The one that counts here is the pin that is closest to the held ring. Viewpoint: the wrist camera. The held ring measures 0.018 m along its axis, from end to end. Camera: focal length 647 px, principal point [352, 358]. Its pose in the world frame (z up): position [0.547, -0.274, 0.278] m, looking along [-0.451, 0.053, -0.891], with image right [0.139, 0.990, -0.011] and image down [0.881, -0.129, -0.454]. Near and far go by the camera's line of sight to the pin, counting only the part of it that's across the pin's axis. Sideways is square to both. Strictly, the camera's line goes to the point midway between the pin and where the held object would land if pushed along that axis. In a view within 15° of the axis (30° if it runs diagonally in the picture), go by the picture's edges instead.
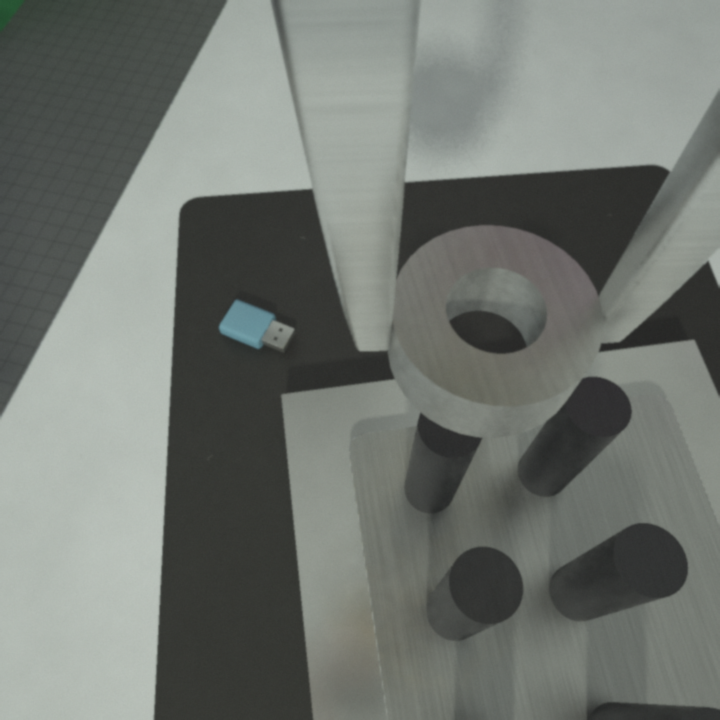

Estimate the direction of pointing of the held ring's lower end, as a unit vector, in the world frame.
[0.00, 0.00, -1.00]

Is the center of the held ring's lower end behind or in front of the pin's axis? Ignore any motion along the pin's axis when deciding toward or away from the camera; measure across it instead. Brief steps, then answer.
Lower end at [482, 349], pin at [450, 426]
Gap along the axis ≈ 53.1 mm
Pushed straight on, it lands at [452, 430]
Its miss has a component of 3.8 px toward the viewer
Scale that way ≈ 3.05 px/mm
Offset = 3.8 / 3.05 = 1.2 mm
Answer: in front

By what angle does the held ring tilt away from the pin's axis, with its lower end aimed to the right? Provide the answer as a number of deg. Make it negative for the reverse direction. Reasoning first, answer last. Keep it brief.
Lower end at [482, 349]
10 mm back along its center line: [489, 327]
If it were straight, that would be at [489, 327]
The difference has a component of 0.0 px to the left
At about 4.69 px/mm, that's 0.0 / 4.69 = 0.0 mm
Its upper end leans asin(0.0 / 10) = 0° that way
Answer: 0

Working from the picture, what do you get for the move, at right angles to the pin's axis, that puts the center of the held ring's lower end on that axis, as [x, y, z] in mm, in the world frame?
[-1.6, -0.3, 0.0]
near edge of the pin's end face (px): [440, 455]
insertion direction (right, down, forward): [0.01, 0.45, 0.89]
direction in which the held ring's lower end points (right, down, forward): [0.01, 0.45, 0.89]
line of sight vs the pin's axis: 22°
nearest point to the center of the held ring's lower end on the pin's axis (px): [479, 343]
